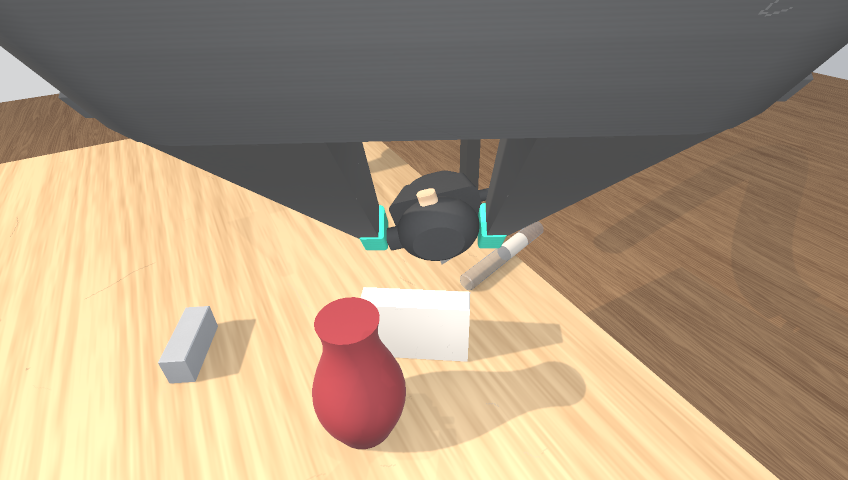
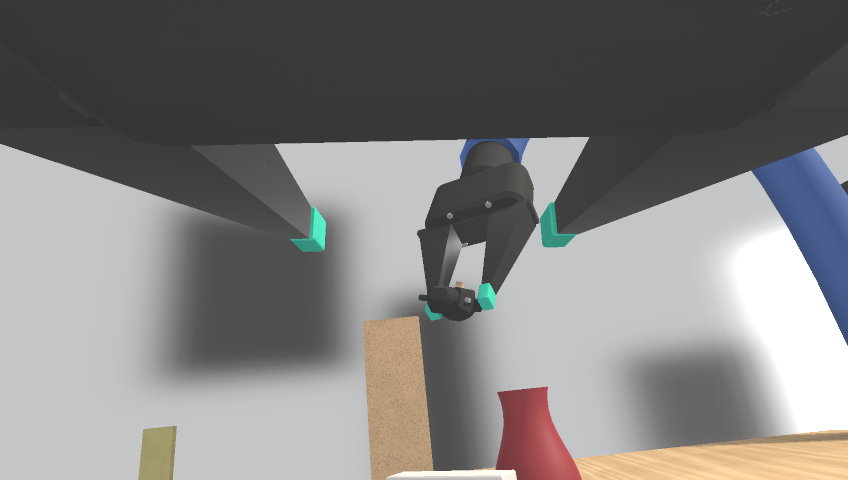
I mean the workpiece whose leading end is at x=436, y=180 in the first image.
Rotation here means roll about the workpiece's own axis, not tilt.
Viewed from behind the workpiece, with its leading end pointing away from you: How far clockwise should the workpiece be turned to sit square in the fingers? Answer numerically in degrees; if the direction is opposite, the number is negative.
+15
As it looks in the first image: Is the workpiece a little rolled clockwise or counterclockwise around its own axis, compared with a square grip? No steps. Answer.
counterclockwise
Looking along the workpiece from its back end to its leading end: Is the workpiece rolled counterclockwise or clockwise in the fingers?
counterclockwise
